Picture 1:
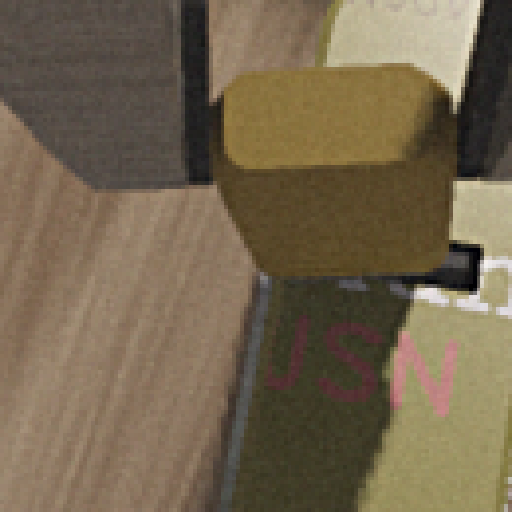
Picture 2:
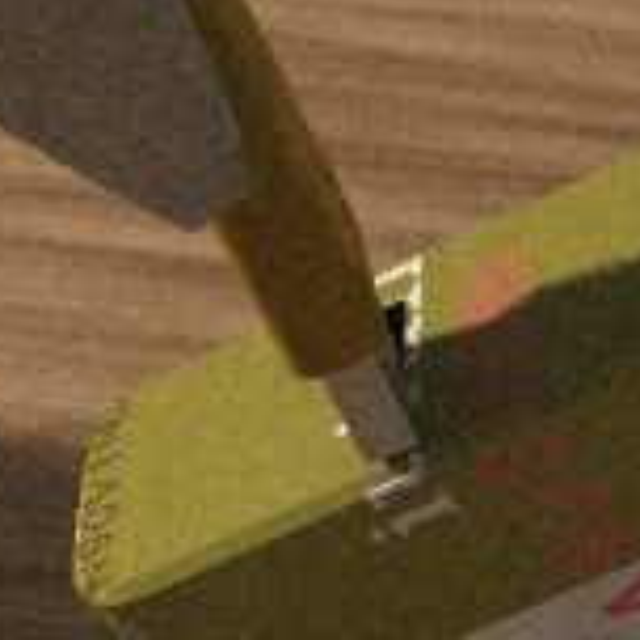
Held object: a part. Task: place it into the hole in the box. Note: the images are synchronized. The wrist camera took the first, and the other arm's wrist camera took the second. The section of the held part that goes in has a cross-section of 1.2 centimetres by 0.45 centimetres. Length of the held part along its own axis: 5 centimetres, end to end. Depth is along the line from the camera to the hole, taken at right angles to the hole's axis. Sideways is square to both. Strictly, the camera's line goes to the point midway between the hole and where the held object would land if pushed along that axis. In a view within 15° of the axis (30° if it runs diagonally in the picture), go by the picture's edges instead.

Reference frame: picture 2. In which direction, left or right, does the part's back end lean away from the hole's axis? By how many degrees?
right, 10.0°
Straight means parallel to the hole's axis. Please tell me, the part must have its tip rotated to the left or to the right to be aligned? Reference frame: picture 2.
To the right.
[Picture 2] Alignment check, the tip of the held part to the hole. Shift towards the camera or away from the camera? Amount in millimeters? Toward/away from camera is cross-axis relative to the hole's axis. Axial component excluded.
away, 5.0 mm
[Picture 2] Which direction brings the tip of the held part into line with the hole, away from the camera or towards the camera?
away
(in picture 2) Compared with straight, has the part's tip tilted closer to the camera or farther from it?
Farther from the camera.
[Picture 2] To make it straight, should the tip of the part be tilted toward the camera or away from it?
The tip should be tilted 9.0° toward the camera.
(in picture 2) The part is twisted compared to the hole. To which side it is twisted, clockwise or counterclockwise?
Counterclockwise
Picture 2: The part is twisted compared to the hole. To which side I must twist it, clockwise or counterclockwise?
Clockwise
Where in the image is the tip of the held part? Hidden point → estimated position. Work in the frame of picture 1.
(354, 254)
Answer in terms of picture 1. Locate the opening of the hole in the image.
(413, 258)
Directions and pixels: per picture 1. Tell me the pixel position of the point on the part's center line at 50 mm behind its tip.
(328, 116)
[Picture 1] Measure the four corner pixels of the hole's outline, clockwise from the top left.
(349, 222), (485, 245), (478, 296), (340, 272)
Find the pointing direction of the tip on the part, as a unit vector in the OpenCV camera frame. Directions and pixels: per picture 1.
[0.02, 0.07, 1.00]
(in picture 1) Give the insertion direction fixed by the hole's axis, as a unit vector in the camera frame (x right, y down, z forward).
[-0.07, 0.28, 0.96]
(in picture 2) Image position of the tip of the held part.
(379, 401)
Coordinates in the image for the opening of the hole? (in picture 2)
(378, 365)
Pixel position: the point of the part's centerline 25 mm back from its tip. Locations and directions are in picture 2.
(264, 180)
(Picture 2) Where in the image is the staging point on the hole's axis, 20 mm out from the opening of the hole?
(235, 203)
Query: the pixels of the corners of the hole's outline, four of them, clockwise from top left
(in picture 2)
(354, 320), (406, 296), (403, 412), (349, 436)
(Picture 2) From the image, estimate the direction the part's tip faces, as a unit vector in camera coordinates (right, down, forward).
[0.32, 0.76, 0.57]
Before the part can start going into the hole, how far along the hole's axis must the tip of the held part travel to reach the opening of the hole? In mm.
1.1 mm
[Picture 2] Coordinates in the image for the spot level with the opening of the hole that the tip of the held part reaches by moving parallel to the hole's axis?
(387, 409)
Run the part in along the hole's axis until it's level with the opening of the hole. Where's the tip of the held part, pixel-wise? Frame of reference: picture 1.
(354, 258)
